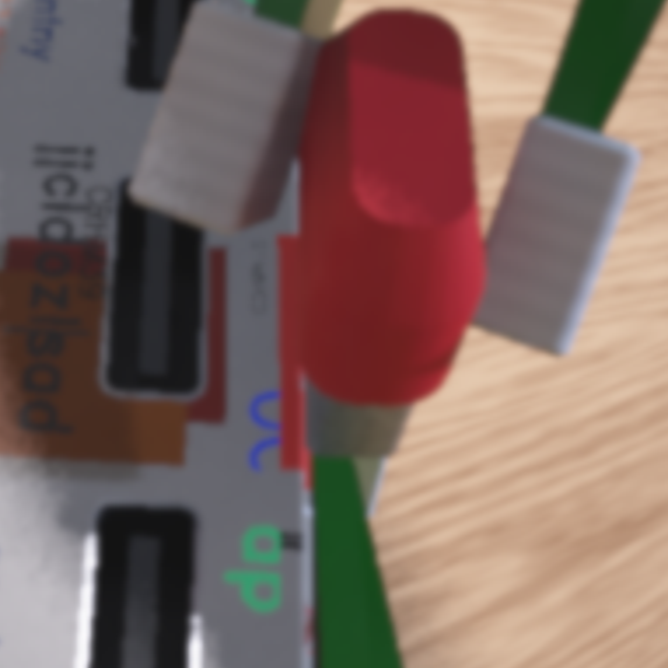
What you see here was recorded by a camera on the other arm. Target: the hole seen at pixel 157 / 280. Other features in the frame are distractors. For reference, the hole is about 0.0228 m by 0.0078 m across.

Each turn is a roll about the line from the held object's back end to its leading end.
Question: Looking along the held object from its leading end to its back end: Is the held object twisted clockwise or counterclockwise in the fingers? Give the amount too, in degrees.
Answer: 21 degrees clockwise
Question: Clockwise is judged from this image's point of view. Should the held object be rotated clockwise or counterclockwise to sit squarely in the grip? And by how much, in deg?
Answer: 21 degrees clockwise
